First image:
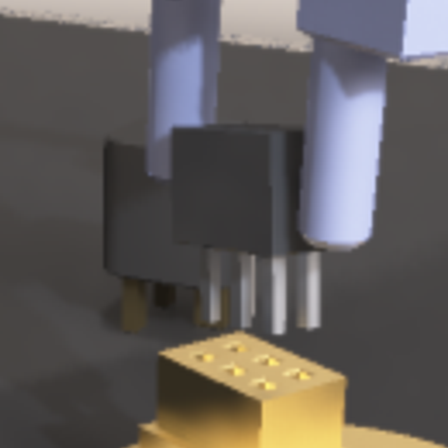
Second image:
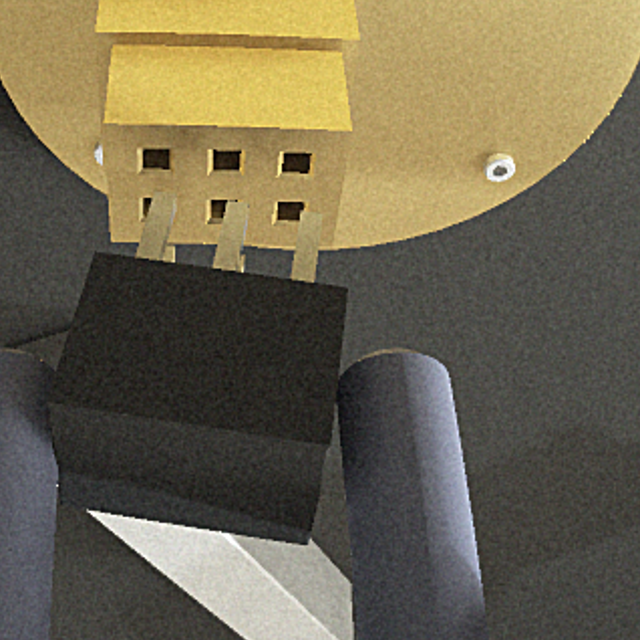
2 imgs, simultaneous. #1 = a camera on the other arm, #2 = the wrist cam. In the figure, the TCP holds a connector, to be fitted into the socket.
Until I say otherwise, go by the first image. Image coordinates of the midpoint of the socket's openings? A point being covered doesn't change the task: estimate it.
(251, 364)

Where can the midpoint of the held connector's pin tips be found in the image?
(259, 323)

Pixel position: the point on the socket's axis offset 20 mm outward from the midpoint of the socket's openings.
(257, 253)

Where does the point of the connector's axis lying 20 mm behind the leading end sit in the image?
(258, 205)

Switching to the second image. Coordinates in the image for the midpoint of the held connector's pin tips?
(235, 236)

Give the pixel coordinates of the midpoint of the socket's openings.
(225, 188)

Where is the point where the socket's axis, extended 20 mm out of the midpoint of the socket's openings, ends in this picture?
(225, 323)

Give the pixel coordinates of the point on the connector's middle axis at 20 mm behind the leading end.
(207, 374)

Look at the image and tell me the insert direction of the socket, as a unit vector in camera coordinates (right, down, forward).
[0.03, -0.82, 0.57]

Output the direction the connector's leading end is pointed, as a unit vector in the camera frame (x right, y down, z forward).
[0.18, -0.78, 0.60]

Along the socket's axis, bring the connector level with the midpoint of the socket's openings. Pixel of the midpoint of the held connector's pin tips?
(235, 186)

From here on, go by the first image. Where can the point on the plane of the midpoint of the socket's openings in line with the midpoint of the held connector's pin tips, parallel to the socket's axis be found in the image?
(256, 366)

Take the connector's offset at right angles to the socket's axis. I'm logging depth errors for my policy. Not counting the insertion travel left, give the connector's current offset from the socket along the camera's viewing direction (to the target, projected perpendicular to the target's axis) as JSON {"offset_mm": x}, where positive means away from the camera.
{"offset_mm": -1}

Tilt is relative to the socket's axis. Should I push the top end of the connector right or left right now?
Right

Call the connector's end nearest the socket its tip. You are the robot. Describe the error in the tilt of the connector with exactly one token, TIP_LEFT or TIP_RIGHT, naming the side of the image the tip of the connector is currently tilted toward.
TIP_RIGHT

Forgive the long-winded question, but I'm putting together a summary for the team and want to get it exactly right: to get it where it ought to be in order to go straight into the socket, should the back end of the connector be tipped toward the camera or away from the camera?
Toward

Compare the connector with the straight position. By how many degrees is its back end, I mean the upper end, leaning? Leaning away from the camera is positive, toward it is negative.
+9°
